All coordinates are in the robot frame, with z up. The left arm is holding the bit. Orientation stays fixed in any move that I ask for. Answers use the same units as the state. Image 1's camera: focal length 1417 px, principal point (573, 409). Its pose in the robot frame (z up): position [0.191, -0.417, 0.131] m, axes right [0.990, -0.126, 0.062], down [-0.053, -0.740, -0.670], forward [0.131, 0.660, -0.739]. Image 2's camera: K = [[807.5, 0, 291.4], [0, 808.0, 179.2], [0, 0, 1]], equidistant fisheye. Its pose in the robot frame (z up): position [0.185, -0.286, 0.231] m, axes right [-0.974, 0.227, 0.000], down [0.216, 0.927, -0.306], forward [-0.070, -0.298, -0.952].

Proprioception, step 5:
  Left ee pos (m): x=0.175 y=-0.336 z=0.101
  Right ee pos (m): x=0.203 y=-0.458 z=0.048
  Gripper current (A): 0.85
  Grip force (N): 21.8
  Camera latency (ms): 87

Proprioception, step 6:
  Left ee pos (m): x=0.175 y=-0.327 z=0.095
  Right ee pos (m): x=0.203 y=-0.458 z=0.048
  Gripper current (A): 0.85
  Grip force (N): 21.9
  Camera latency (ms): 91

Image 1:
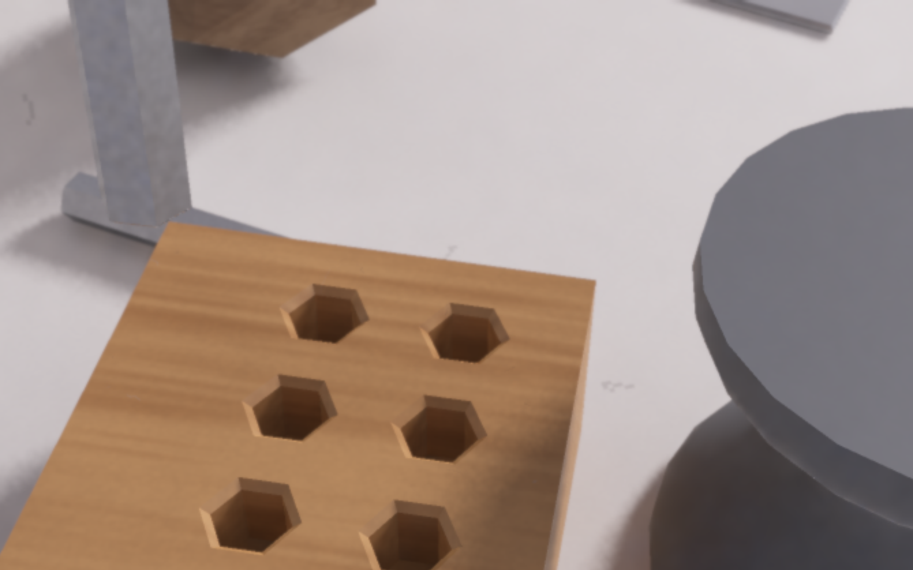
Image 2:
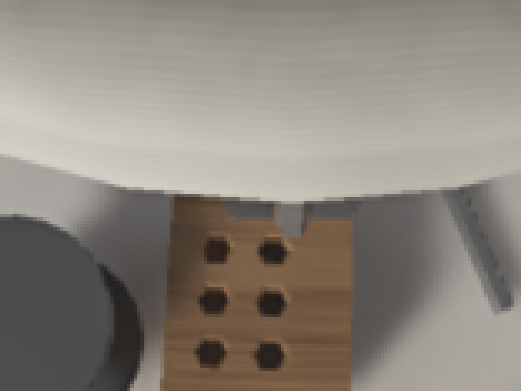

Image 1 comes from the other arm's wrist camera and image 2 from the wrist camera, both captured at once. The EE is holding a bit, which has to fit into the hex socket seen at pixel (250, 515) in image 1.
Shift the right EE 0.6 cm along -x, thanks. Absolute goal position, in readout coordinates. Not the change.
x=0.197 y=-0.458 z=0.048
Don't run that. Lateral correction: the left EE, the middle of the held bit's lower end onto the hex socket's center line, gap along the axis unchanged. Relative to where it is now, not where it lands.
x=0.004 y=-0.003 z=0.000
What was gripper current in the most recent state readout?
0.85 A
